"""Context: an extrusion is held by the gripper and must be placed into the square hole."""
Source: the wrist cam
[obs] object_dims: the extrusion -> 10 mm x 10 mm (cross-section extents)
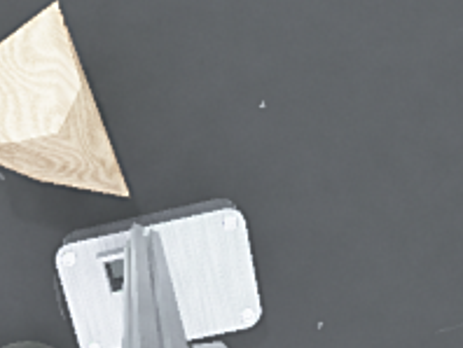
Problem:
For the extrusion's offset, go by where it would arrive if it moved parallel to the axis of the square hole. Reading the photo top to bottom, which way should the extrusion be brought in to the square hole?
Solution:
Toward the bottom

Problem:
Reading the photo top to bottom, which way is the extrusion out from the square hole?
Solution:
Toward the top

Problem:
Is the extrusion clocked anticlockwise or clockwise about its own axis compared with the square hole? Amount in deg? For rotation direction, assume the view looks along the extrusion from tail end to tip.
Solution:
33.4 deg clockwise

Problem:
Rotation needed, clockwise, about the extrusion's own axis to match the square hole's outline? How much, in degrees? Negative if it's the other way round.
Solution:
-33.4

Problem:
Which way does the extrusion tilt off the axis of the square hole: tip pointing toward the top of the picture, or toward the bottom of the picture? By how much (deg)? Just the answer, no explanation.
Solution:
2.7 deg down

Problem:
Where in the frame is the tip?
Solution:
x=141, y=240

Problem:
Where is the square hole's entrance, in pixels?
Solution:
x=123, y=275

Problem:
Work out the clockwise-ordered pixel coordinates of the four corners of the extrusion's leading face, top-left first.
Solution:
x=133, y=222, x=159, y=232, x=149, y=257, x=124, y=248

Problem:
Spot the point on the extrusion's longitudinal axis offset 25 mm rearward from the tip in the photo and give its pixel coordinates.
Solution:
x=143, y=254

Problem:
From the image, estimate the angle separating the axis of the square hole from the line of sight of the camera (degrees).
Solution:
16.3

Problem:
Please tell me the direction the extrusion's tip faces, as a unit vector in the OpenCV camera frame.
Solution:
[-0.05, -0.31, 0.95]

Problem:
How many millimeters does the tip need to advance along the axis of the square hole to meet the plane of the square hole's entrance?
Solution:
Can't tell exactly at this size: about 4 to 31 mm. A closer look would help.

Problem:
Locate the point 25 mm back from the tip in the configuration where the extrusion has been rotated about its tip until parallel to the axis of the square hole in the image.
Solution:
x=141, y=258

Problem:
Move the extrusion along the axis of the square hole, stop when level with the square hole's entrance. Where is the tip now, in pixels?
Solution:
x=141, y=236

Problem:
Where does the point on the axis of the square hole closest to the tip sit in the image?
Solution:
x=122, y=280
